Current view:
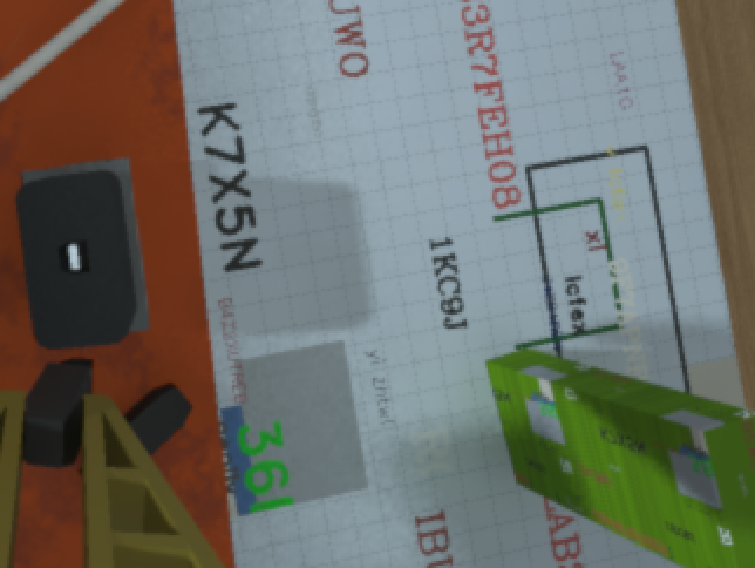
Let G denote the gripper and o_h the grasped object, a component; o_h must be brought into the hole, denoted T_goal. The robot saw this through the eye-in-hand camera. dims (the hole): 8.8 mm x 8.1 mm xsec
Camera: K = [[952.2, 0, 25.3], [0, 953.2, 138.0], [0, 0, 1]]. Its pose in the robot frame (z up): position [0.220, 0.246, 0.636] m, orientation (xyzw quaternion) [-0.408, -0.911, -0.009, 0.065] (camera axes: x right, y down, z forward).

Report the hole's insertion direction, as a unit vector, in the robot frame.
[-0.23, 0.20, -0.95]
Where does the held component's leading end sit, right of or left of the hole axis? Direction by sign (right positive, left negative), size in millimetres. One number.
8
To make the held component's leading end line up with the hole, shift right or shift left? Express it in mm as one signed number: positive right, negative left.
-8
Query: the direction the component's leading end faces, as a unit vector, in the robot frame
[-0.28, 0.17, -0.94]
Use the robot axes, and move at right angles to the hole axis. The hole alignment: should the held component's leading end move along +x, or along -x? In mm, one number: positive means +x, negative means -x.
-9
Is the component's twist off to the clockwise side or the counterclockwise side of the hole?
clockwise
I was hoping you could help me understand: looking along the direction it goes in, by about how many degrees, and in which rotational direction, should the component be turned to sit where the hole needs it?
10° counterclockwise
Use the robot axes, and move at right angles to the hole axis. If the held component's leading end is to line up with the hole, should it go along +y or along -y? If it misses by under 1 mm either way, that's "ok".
-y
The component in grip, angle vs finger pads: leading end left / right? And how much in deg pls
9° right
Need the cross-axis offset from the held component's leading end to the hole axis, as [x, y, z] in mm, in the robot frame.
[-9.4, -18.0, -1.5]
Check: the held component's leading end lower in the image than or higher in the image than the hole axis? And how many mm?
19 mm lower
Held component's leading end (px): (76, 375)
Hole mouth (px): (73, 257)
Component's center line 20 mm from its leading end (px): (61, 405)
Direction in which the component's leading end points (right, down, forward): [0.20, -0.06, 0.98]
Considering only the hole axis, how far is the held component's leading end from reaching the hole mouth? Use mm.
Hard to tell when looking along the axis: probably 30 to 57 mm. A side view would help.
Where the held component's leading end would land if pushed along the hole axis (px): (101, 327)
